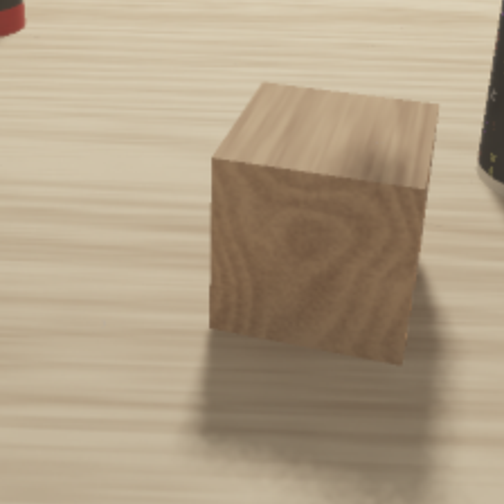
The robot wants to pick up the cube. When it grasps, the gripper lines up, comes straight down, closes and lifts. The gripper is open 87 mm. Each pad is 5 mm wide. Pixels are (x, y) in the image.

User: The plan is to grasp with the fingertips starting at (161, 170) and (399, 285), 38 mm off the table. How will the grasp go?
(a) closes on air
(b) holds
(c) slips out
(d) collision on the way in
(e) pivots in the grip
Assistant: c
